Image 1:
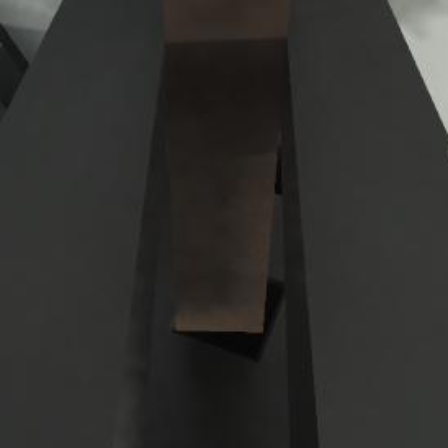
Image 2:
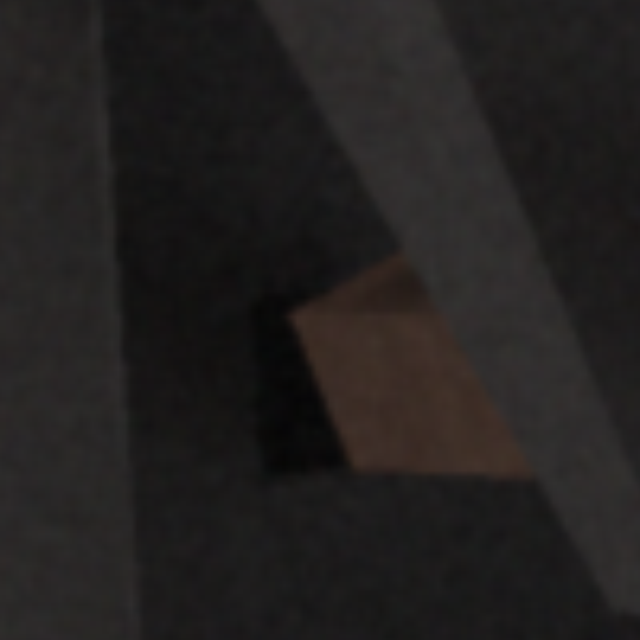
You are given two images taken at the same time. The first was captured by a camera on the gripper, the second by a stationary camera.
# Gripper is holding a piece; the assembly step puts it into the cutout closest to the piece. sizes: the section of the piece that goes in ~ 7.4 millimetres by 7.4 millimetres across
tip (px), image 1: [220, 294]
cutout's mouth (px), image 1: [229, 306]
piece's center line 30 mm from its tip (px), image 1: [225, 38]
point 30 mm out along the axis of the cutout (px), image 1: [238, 50]
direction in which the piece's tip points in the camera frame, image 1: [-0.02, 0.76, 0.64]
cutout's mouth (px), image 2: [339, 379]
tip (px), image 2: [385, 354]
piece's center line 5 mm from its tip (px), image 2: [447, 354]
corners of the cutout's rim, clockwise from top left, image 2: [257, 297], [409, 280], [418, 458], [267, 478]
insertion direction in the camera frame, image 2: [-0.51, -0.18, 0.84]
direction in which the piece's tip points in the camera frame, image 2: [-0.49, -0.13, 0.86]
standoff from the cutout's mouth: 3.1 mm
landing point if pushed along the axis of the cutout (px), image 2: [347, 351]
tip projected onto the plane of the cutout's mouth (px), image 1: [219, 314]
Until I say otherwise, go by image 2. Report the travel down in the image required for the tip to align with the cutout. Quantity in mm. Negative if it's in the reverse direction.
1.2
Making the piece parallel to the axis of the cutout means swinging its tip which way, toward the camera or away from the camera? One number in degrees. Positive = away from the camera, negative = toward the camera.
-1
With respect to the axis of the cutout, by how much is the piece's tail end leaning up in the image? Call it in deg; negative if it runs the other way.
3
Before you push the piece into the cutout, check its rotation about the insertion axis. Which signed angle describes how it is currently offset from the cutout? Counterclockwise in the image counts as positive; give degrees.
+20°
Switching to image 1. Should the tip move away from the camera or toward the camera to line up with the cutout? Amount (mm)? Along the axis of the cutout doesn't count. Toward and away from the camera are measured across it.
away, 0.9 mm
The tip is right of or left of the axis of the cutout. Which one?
left
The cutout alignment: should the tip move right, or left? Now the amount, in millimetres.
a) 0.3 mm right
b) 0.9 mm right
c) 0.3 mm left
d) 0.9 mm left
b
